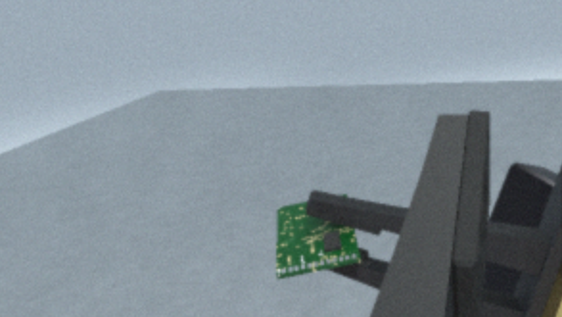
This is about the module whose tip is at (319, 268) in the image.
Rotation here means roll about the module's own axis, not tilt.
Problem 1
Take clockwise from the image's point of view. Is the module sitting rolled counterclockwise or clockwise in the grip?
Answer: counterclockwise

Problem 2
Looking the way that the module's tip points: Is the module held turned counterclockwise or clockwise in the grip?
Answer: clockwise
